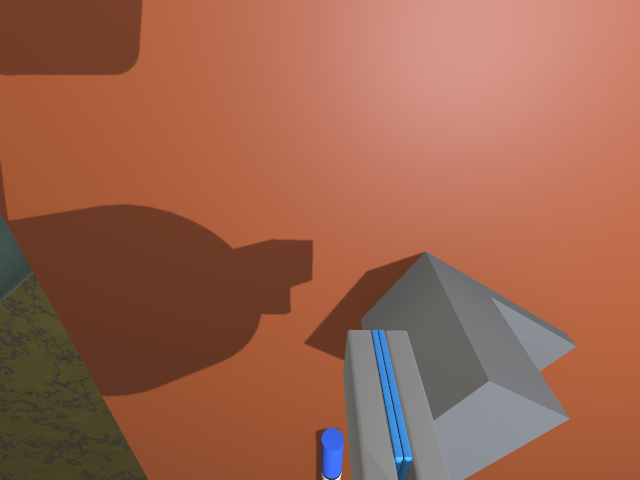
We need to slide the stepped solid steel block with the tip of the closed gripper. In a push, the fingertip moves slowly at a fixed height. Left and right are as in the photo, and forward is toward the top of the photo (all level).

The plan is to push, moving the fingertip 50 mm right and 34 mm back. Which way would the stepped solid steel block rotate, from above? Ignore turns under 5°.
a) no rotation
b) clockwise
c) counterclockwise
b

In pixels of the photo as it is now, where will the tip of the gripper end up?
(496, 411)

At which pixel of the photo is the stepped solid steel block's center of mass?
(452, 354)

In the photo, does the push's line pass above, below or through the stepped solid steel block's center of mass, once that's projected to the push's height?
Above it

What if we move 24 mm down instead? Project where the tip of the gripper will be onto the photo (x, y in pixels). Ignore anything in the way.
(364, 303)

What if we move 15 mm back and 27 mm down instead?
(361, 326)

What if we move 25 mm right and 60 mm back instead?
(420, 449)
